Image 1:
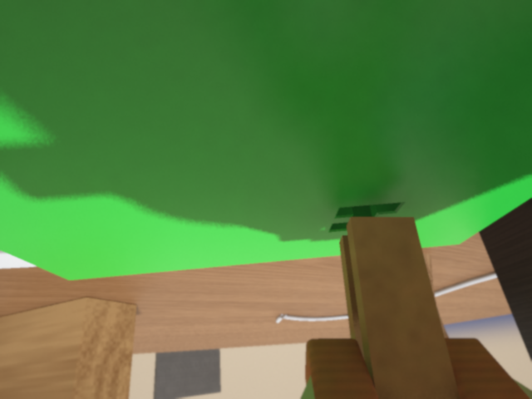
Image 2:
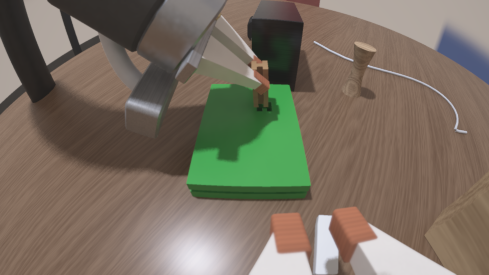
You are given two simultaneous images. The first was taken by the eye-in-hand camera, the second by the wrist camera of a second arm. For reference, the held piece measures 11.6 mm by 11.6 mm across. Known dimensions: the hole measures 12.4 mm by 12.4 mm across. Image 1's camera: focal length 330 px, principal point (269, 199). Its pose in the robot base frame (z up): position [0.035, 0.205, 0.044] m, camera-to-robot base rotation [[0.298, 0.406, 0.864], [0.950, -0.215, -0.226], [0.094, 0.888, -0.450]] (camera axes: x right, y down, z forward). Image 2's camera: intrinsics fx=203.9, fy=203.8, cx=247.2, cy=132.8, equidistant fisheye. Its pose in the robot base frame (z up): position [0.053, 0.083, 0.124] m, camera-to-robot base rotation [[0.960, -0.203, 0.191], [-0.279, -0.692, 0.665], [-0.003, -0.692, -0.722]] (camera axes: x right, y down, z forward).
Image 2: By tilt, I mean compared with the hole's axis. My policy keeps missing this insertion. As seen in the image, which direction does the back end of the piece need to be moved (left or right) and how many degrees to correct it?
Right, 3 degrees
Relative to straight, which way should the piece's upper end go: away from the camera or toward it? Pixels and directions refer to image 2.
Its upper end should go away from the camera.
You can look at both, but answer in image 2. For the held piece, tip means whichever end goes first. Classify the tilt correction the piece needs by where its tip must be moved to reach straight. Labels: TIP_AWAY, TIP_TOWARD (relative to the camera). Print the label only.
TIP_TOWARD
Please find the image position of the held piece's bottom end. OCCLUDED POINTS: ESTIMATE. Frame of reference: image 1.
(373, 230)
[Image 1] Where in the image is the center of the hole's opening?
(363, 218)
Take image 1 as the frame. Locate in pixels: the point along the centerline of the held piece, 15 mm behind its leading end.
(387, 308)
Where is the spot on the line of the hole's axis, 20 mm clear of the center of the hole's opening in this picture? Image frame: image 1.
(387, 317)
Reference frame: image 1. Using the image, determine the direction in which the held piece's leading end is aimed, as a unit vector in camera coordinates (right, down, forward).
[0.00, -0.86, 0.51]
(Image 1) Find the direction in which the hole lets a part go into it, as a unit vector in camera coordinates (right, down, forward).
[-0.09, -0.89, 0.45]
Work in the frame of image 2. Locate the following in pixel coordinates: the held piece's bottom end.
(260, 102)
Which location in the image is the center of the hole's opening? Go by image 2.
(264, 106)
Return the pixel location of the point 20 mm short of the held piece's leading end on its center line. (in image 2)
(260, 82)
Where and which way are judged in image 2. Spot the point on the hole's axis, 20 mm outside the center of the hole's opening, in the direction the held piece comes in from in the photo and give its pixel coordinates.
(265, 86)
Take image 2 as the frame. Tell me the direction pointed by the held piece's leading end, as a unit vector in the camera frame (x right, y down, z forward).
[0.07, 0.62, 0.78]
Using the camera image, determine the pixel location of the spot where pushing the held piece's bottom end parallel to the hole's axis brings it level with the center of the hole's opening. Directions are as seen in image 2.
(260, 105)
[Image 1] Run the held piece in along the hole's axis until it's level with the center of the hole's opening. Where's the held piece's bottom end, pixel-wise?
(368, 212)
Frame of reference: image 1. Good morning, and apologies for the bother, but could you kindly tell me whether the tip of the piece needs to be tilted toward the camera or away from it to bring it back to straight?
Toward
